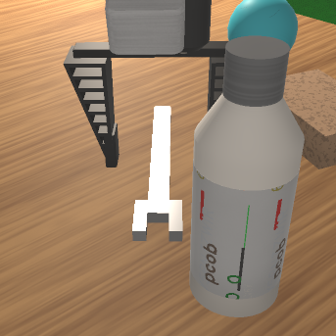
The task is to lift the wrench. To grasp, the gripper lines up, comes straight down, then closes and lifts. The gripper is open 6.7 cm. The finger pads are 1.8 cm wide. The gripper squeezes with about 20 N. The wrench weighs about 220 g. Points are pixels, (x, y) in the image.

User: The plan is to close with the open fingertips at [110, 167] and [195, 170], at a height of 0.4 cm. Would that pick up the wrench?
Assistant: Yes.
